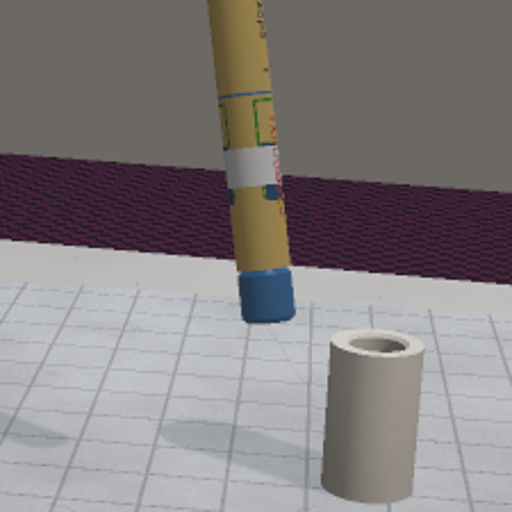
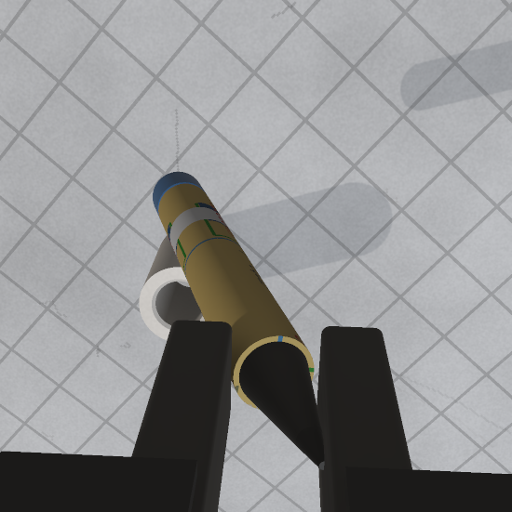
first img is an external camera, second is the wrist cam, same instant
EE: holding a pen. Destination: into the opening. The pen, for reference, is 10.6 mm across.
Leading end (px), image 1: [269, 321]
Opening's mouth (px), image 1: [377, 342]
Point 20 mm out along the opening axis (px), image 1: [384, 248]
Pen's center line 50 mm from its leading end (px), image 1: [241, 68]
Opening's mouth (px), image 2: [180, 305]
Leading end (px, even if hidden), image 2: [177, 195]
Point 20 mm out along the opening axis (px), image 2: [169, 342]
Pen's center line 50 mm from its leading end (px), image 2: [223, 280]
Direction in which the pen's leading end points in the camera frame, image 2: [-0.21, -0.41, 0.89]
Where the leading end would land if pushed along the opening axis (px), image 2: [181, 185]
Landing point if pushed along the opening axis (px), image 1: [267, 361]

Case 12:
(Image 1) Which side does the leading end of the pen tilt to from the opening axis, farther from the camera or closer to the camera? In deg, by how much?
Closer, 11°

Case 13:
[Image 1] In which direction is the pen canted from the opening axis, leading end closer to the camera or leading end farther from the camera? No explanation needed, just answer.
Closer

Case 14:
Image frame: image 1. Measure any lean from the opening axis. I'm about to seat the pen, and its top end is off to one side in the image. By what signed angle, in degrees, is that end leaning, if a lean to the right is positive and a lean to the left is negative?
-10°

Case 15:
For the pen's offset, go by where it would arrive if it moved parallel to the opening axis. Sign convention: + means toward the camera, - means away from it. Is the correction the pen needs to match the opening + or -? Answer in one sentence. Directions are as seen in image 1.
The correction is -.

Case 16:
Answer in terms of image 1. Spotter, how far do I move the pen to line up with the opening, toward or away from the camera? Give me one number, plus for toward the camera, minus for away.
-18.6 mm

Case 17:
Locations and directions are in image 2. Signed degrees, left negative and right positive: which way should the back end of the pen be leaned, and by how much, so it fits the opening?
-14°

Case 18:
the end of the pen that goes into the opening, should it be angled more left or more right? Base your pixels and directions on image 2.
right
